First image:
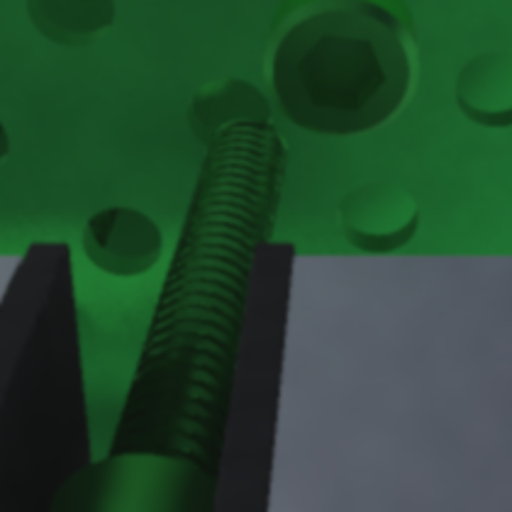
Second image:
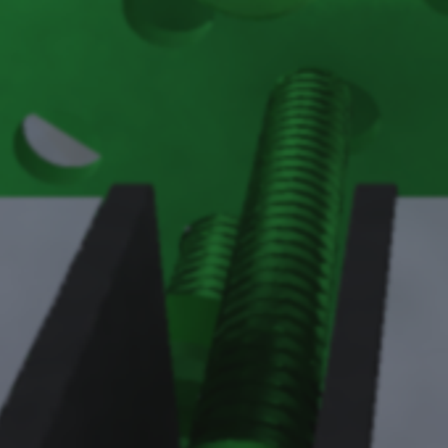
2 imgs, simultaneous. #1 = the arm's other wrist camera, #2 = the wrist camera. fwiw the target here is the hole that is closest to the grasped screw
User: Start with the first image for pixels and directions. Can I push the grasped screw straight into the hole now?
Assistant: No. Shift the grasped screw 2.0 mm to the left and 1.7 mm toward the viewer. Then slide it straight in.
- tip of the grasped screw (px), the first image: (249, 149)
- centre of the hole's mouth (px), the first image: (229, 116)
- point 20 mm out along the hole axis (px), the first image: (187, 284)
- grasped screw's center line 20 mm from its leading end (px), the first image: (202, 328)
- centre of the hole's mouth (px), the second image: (336, 119)
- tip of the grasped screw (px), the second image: (311, 101)
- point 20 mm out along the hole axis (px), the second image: (299, 316)
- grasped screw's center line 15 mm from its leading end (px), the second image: (287, 240)
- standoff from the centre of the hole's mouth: 1.2 mm
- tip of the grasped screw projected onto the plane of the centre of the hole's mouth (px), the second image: (313, 92)
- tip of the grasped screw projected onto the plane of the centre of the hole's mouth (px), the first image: (250, 141)
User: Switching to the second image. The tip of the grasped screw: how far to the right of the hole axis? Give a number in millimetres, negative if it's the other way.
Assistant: -2.0
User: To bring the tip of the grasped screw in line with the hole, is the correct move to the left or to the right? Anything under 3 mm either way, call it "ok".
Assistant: ok
